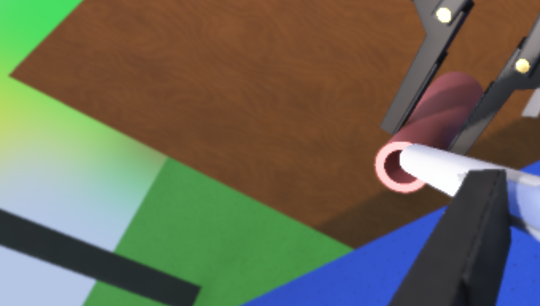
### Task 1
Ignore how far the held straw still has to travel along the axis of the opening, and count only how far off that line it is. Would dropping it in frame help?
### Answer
Yes
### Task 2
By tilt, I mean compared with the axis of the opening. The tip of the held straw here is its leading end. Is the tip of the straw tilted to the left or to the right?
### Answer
The tip is tilted to the left.
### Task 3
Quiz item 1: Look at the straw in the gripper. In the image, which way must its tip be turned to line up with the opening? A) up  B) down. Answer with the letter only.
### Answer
A
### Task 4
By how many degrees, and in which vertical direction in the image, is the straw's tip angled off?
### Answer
13° down
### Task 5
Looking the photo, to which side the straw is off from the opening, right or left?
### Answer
Right
